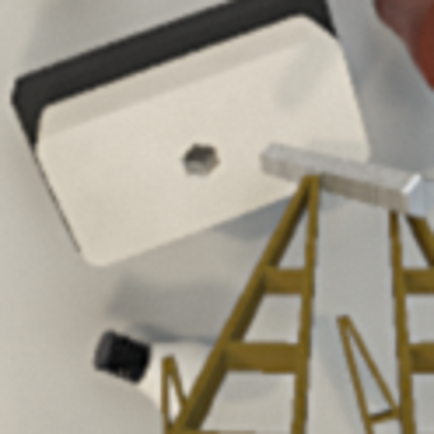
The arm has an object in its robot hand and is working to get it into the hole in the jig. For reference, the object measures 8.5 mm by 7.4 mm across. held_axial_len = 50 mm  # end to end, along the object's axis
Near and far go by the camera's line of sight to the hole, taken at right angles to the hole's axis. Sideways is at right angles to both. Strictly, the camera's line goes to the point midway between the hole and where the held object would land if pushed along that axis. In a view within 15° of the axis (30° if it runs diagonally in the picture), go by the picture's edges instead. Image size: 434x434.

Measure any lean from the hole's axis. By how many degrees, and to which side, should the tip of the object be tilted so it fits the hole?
22° to the right

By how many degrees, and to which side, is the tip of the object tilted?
22° to the left

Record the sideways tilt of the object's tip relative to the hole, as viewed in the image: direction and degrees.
Left, 22°

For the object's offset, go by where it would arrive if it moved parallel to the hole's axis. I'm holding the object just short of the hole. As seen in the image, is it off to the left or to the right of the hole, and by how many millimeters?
To the right, 15.0 mm

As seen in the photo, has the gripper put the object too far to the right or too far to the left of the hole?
It has put it too far to the right.

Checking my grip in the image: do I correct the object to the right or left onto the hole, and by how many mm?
Left, 15.0 mm

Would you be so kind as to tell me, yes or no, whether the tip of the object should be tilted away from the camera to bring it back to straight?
No

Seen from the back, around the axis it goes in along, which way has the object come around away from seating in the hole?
Clockwise

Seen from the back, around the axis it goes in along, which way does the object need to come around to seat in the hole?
Counterclockwise

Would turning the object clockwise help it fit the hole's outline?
No.
